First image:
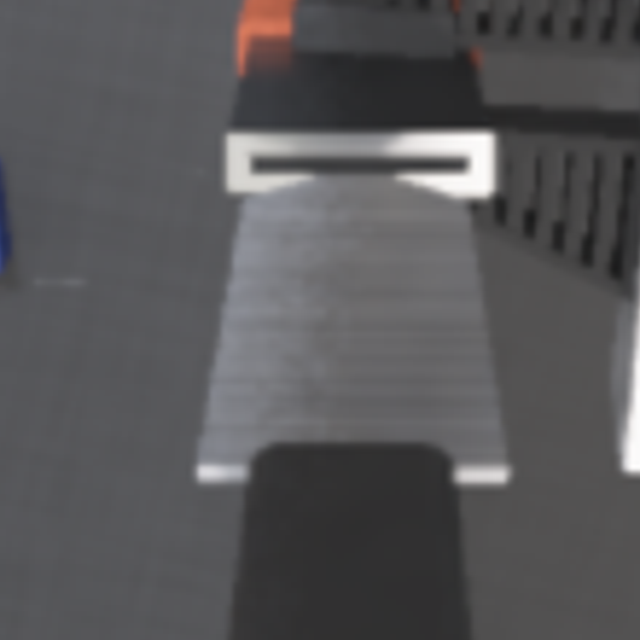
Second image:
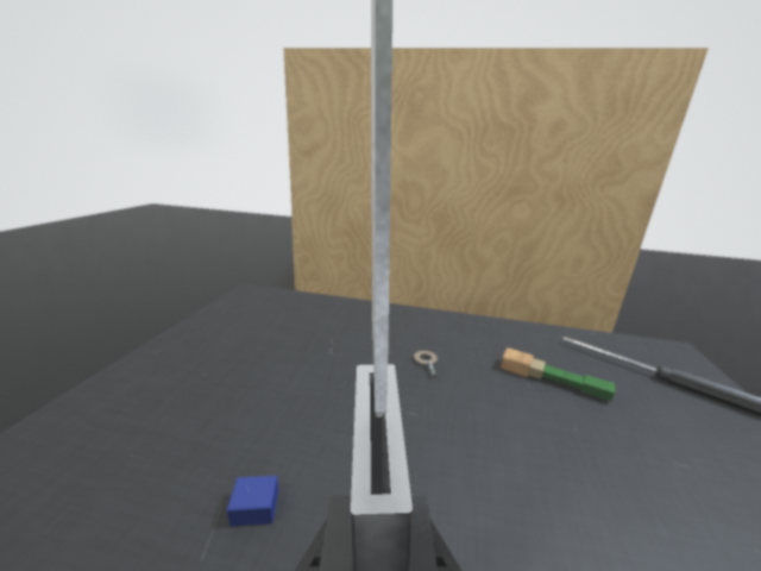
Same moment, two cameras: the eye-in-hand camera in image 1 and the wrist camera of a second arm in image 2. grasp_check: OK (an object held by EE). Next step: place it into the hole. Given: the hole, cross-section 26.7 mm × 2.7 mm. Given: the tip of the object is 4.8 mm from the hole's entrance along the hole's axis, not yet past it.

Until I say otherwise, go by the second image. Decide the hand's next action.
It's lined up and straight, so push it straight in.
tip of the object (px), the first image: (355, 178)
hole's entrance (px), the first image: (359, 163)
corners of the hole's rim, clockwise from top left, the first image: (248, 152), (470, 153), (469, 174), (249, 173)
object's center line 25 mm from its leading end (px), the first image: (354, 266)
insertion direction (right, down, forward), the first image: [0.01, -0.34, 0.94]
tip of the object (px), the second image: (377, 395)
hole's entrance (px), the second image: (378, 420)
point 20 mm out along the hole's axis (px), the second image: (377, 313)
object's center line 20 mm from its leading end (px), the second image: (378, 281)
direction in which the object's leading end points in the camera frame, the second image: [0.00, 0.93, 0.37]
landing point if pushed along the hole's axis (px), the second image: (378, 418)
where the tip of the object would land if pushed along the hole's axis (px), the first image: (356, 163)
